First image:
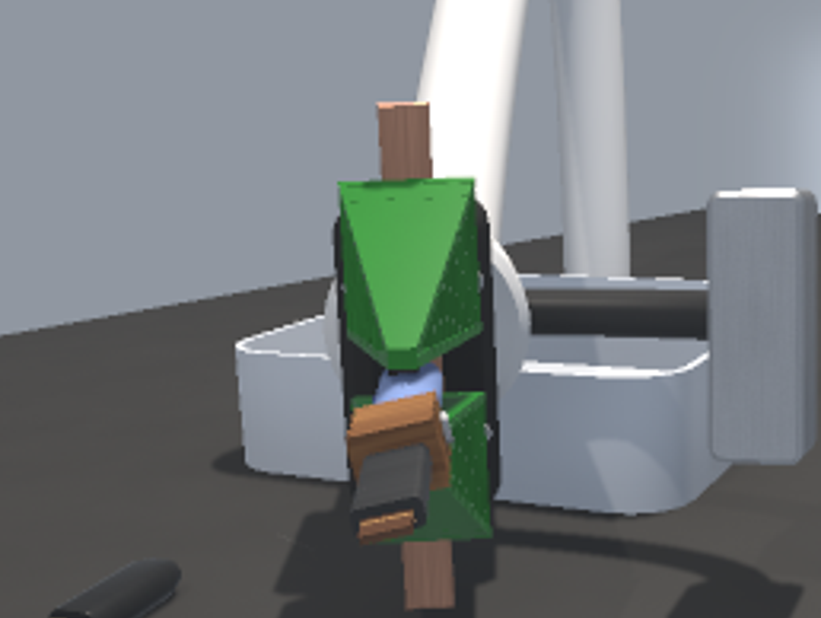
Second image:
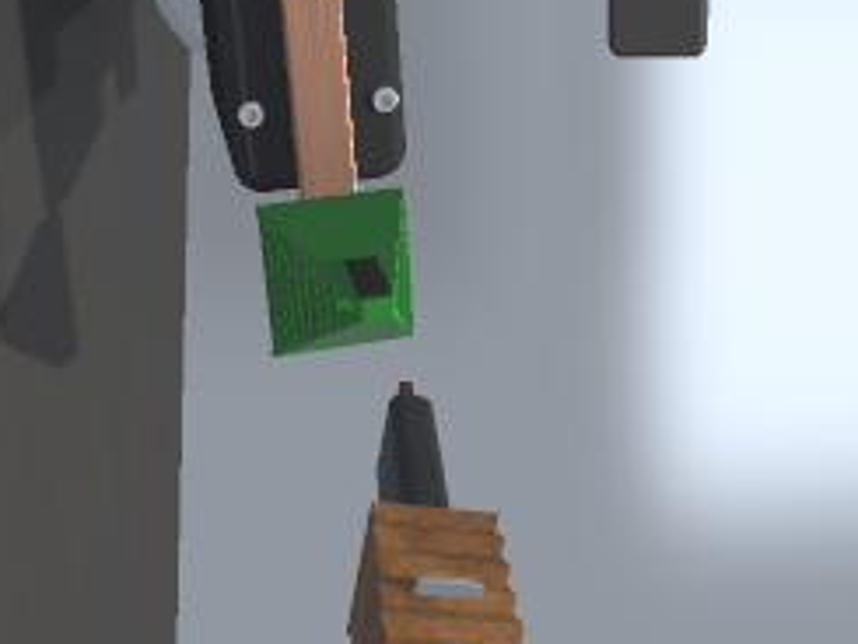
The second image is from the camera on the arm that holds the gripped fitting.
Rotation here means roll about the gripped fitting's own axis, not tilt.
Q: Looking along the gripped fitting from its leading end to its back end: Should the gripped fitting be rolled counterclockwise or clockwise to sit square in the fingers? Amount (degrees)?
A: clockwise, 11°

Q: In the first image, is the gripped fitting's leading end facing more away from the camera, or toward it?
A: toward

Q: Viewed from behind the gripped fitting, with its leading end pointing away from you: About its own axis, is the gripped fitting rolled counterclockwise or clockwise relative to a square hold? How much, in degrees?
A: clockwise, 11°
